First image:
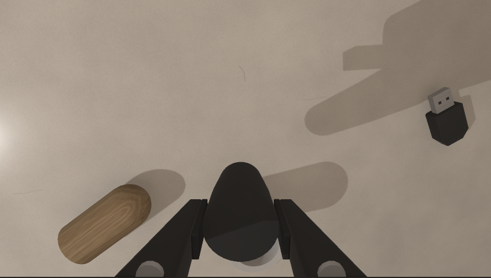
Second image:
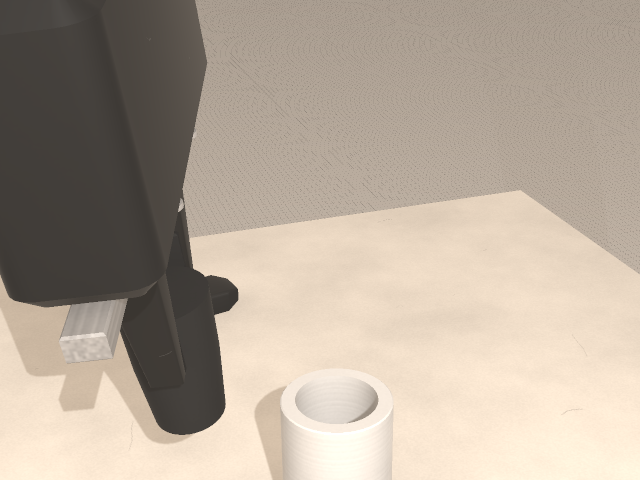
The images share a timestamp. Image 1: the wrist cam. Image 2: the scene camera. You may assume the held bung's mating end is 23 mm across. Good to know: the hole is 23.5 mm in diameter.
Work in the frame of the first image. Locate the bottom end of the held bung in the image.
(240, 182)
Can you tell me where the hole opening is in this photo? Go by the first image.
(256, 247)
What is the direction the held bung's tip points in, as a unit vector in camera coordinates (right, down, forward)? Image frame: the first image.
[0.00, -0.20, 0.98]
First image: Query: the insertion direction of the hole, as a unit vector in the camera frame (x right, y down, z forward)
[-0.13, -0.31, 0.94]
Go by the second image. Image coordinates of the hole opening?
(336, 398)
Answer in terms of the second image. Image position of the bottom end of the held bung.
(190, 409)
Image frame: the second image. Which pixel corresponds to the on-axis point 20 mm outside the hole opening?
(336, 337)
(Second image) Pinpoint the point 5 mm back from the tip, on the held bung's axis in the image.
(186, 395)
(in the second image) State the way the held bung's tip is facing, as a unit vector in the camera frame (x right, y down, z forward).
[0.12, 0.83, 0.54]
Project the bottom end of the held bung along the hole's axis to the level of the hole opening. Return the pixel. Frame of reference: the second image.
(191, 421)
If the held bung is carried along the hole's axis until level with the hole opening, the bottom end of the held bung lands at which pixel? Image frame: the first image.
(239, 178)
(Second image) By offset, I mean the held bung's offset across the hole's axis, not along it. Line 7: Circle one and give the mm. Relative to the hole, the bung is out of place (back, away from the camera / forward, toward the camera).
Forward, toward the camera, 6.6 mm
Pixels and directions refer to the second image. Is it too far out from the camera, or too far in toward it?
Too far in toward the camera, 6.6 mm.
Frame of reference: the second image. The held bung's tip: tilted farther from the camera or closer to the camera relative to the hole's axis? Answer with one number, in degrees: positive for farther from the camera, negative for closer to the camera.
7.4
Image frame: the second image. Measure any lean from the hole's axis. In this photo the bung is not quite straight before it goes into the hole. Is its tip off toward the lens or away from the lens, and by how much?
Away from the lens, 7.4°
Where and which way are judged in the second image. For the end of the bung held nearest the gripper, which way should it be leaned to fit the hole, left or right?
right
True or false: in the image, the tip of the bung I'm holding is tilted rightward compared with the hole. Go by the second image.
True
